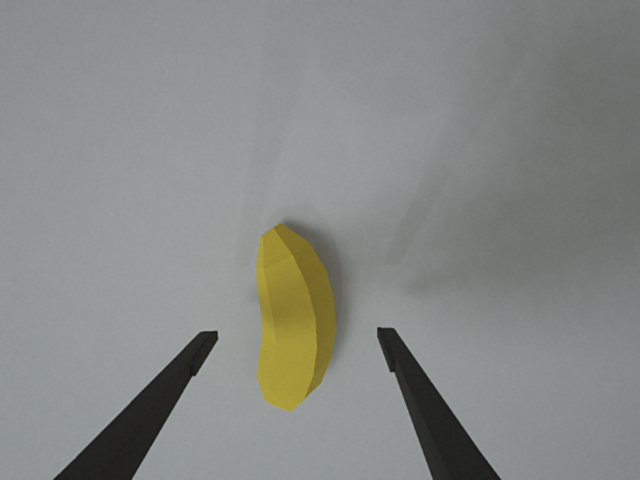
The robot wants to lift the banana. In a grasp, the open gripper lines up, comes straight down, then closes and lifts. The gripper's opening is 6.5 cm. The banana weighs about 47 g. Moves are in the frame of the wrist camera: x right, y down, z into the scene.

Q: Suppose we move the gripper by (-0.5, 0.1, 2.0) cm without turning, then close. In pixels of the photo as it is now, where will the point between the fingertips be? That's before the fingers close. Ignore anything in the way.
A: (290, 322)

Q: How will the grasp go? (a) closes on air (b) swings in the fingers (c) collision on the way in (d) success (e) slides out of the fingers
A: d

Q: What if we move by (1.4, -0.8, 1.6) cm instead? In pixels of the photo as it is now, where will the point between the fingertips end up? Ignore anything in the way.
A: (329, 304)

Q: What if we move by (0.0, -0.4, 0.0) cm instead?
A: (297, 322)
